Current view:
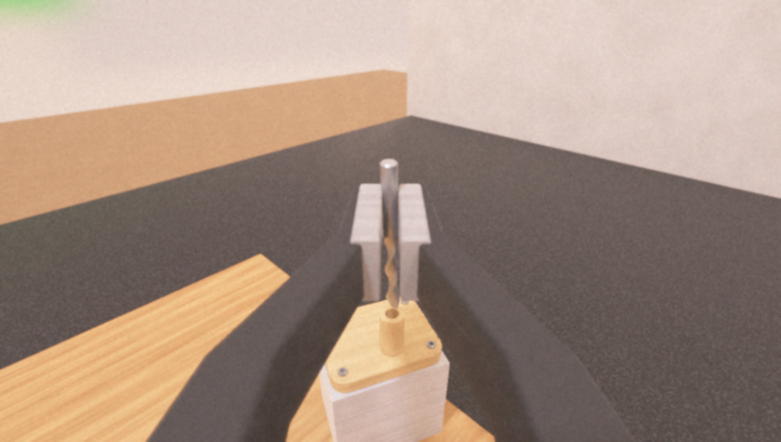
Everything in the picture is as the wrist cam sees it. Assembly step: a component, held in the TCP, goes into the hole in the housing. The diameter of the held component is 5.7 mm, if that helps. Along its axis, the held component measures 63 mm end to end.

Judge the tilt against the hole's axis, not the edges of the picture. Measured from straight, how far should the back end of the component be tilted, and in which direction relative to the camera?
2°, away from the camera
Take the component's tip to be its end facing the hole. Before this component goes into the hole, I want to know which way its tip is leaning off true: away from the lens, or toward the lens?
Away from the lens
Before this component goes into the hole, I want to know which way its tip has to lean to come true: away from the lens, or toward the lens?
Toward the lens
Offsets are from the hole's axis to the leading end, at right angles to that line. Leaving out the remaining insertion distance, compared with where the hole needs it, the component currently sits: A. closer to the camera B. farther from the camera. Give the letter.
A
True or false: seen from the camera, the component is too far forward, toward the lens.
True
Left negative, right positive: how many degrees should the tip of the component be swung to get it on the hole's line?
-2°
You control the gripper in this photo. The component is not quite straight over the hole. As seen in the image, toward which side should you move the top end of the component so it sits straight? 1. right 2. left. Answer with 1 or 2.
1
